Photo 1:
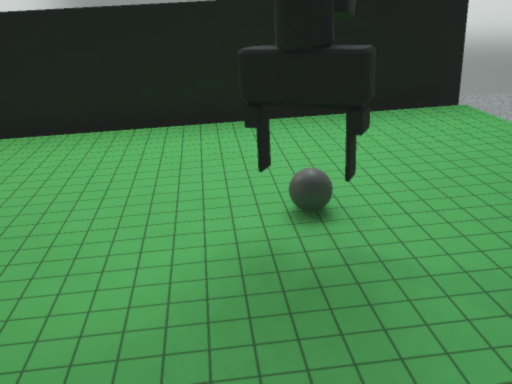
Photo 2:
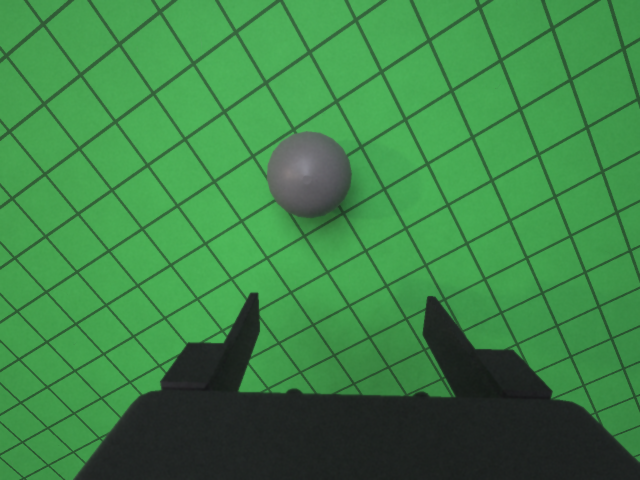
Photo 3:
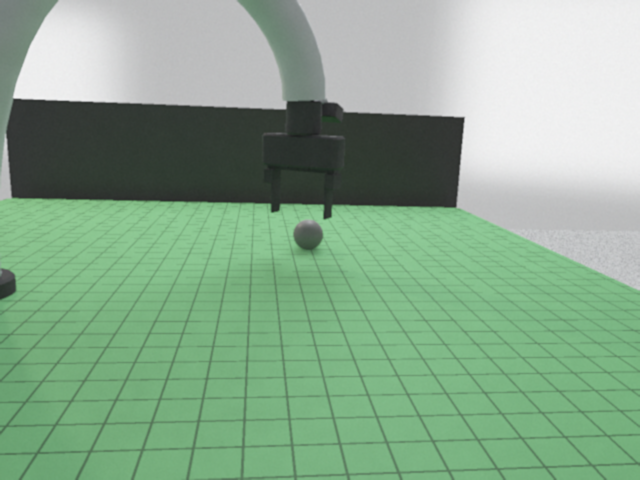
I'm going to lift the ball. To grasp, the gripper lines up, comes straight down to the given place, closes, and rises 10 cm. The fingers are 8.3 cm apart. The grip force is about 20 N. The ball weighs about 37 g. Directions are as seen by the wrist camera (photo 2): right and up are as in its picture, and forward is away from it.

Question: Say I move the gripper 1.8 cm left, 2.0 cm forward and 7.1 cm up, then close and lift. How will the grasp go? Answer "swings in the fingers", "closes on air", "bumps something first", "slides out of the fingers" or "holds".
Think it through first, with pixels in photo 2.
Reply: Open fingertips: [234, 179] and [379, 181]
Their height above the table: 2.8 cm
Way in: clear.
The fingers overlap it by 2.1 cm from their tips.
Width at the pads: 4.7 cm
Once gripped, the pads press on it about 10° from head-on.
Weight: about 37 g
Center of mass: [309, 176], 0.2 cm horizontally from the middle of where it's gripped
The pads can hold that.
Answer: holds
